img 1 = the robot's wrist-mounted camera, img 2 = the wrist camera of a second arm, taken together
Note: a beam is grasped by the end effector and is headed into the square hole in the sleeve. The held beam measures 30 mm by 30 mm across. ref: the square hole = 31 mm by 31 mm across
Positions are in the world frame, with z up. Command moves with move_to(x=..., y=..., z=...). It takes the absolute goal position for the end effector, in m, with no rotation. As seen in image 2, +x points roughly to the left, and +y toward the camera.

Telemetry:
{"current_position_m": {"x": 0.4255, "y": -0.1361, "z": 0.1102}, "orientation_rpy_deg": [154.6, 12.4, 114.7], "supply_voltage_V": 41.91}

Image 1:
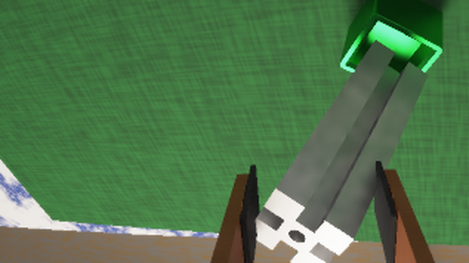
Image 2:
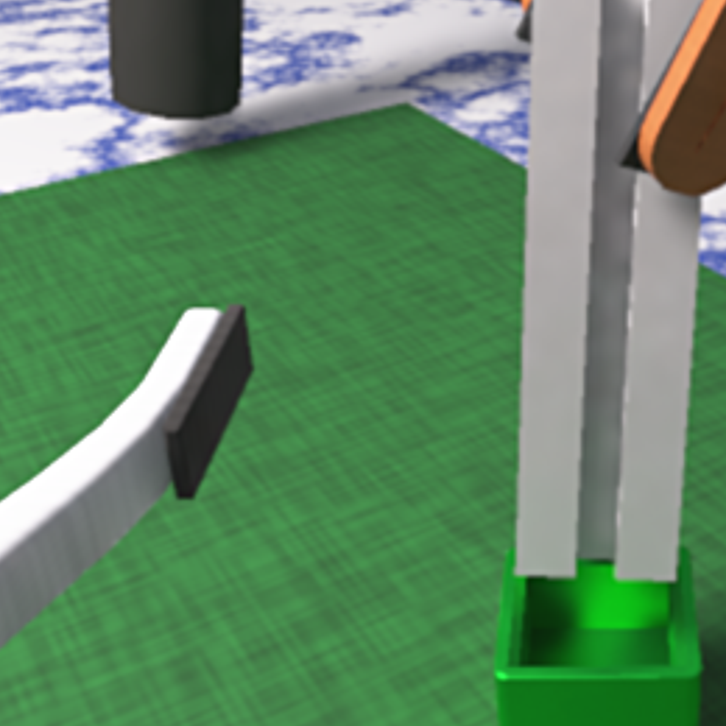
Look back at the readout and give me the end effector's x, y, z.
{"x": 0.4255, "y": -0.1361, "z": 0.1102}
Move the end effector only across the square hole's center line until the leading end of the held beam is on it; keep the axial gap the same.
move_to(x=0.4252, y=-0.1360, z=0.1102)
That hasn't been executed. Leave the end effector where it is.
move_to(x=0.4255, y=-0.1361, z=0.1102)
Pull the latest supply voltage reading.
41.91 V
